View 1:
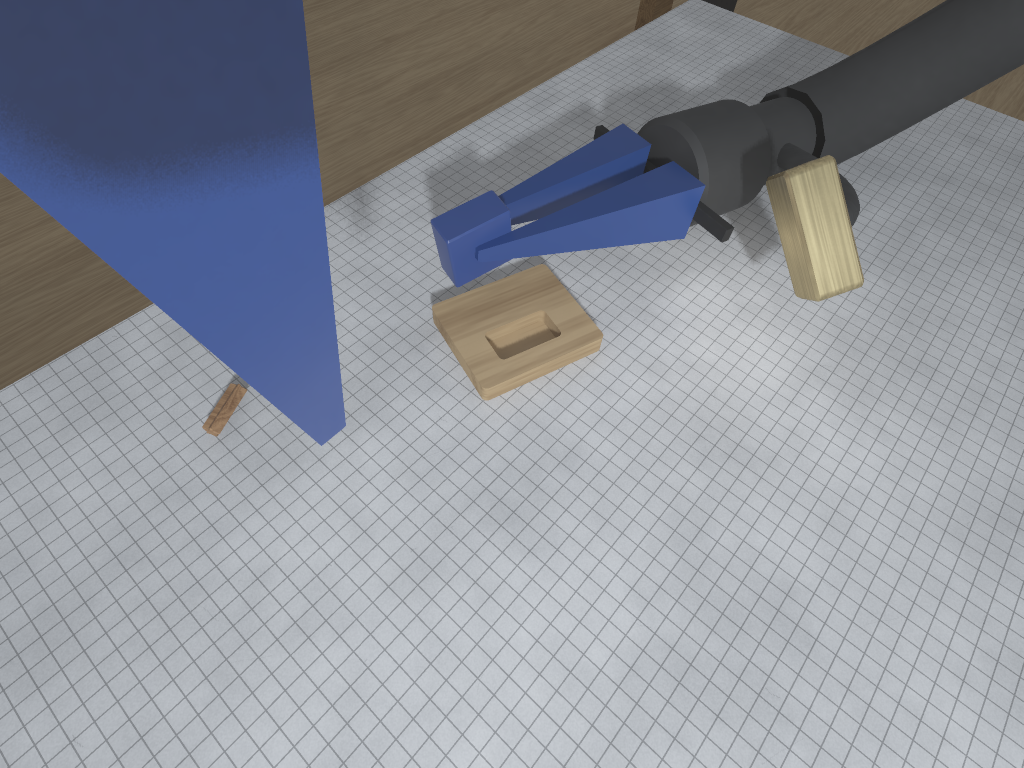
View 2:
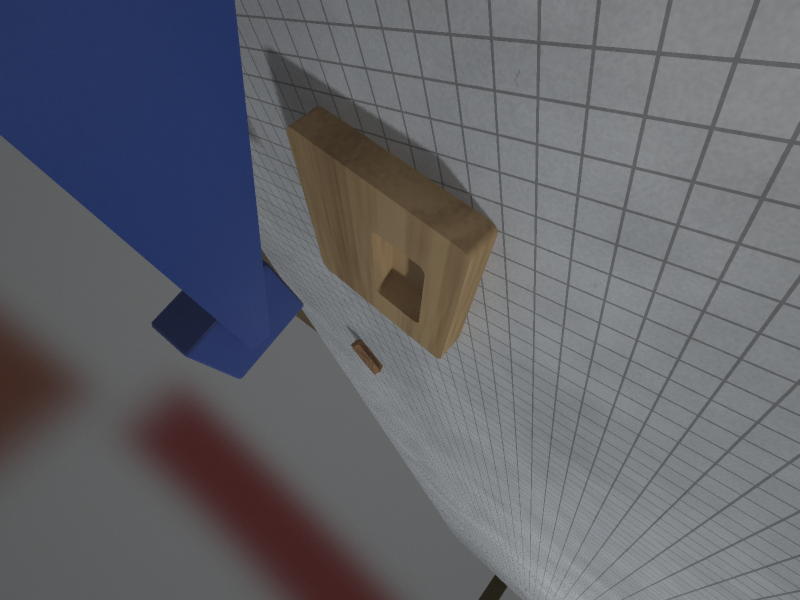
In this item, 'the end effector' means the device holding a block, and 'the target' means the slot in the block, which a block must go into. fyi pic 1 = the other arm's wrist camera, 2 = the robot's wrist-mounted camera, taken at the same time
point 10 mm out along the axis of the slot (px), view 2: [375, 302]
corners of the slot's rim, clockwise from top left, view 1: [482, 333], [543, 309], [563, 334], [501, 360]
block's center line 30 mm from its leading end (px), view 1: [471, 222]
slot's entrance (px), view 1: [523, 334]
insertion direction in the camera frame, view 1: [-0.04, 0.57, 0.82]
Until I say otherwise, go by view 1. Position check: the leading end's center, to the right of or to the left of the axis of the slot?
left
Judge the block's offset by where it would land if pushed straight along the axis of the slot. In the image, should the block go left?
No
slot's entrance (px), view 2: [397, 282]
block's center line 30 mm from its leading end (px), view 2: [210, 342]
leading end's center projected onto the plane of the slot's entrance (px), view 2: [320, 232]
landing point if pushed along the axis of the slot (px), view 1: [478, 293]
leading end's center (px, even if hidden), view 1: [477, 262]
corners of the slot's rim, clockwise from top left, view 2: [371, 229], [425, 270], [418, 324], [376, 290]
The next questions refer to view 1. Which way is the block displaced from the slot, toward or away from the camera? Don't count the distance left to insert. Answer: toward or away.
away
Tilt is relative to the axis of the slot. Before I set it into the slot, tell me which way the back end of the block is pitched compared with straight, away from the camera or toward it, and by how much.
Toward the camera by 8°
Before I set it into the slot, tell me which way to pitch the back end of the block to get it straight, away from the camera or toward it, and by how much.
Away from the camera by 8°
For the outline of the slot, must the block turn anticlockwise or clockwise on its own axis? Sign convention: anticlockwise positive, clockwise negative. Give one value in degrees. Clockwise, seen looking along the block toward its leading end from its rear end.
-2
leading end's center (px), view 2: [271, 273]
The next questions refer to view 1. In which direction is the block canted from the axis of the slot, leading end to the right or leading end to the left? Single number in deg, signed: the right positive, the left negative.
5
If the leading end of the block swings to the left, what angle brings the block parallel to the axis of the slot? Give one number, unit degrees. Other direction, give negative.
5
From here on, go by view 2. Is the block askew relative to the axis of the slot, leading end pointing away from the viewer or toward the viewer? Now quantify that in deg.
toward, 5 degrees
